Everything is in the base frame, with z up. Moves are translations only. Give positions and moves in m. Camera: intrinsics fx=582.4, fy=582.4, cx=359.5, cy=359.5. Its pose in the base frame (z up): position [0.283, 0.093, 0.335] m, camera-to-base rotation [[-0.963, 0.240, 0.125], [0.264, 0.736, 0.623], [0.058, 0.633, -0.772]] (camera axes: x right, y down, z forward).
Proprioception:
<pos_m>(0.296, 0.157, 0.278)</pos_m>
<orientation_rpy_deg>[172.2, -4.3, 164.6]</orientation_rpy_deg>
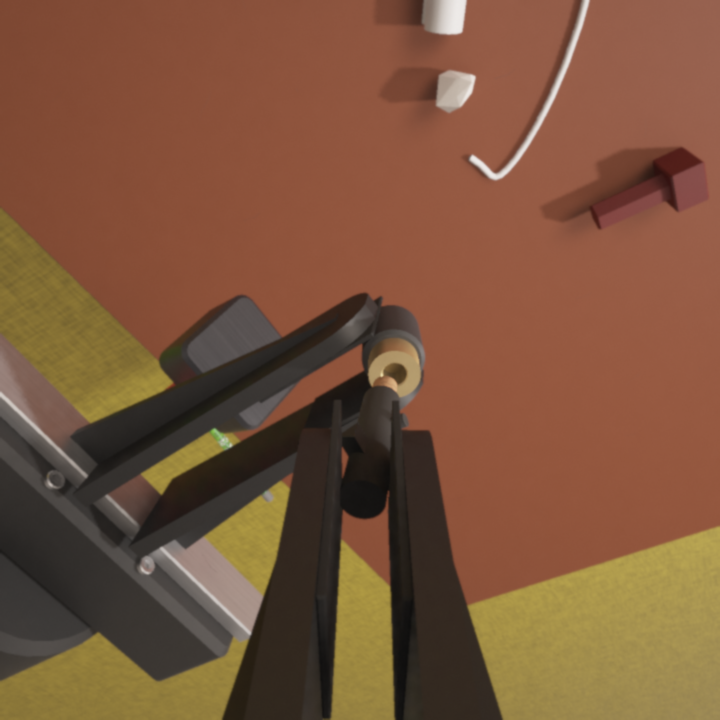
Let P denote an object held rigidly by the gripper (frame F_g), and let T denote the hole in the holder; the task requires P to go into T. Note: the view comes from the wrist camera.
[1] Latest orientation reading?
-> [172.2, -4.3, 164.6]

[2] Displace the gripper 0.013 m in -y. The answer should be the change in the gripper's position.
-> (0.000, -0.013, 0.000)

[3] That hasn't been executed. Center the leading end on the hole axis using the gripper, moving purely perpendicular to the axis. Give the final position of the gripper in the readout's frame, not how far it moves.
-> (0.294, 0.158, 0.278)
